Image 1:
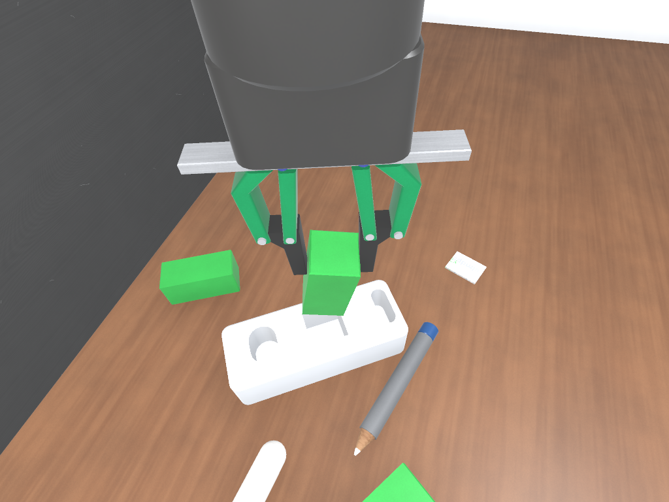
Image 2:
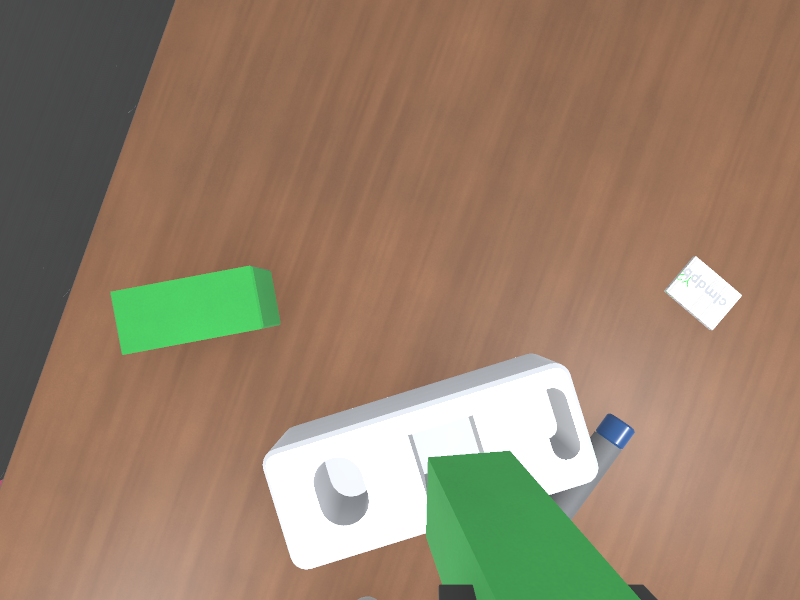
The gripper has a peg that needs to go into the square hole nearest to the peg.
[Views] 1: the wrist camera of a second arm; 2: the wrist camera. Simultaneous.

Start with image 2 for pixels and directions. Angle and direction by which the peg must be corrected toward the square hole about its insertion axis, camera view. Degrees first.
17.2° counterclockwise
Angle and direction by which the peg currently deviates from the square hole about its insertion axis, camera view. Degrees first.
17.2° clockwise
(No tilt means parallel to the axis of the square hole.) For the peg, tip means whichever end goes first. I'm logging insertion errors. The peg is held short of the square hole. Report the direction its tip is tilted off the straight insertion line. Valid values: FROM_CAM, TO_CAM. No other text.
TO_CAM
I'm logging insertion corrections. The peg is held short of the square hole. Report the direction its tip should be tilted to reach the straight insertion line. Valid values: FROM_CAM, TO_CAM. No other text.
FROM_CAM
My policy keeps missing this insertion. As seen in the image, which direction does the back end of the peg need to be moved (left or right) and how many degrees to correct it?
Left, 7.0 degrees
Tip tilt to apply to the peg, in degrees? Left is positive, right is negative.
-7.0°
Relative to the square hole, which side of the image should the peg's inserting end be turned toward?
Right
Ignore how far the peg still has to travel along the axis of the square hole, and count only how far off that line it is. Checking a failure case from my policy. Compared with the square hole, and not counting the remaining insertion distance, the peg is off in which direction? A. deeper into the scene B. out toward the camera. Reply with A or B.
B
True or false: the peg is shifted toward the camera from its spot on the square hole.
True
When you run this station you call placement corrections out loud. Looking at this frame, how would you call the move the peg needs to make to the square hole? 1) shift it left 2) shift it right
1
